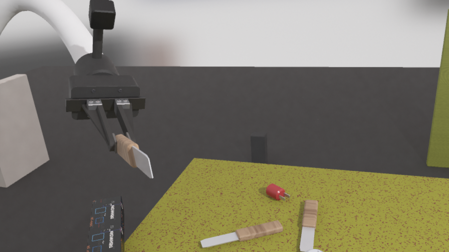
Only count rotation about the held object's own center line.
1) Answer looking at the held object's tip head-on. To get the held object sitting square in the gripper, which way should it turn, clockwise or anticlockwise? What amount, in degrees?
10° clockwise
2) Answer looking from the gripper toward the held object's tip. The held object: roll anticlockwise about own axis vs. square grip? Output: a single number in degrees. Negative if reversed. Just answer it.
-10
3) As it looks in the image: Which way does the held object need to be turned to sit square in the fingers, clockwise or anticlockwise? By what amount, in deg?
10° clockwise
